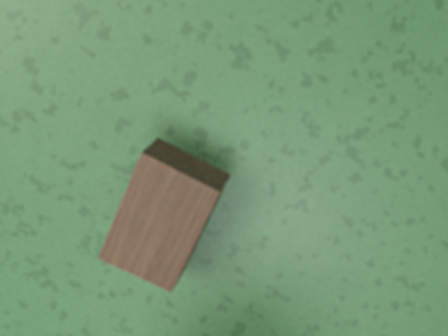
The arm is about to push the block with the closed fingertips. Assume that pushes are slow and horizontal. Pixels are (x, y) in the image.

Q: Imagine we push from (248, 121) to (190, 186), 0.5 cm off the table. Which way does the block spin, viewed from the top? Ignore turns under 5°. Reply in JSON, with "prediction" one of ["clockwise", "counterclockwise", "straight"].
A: {"prediction": "straight"}
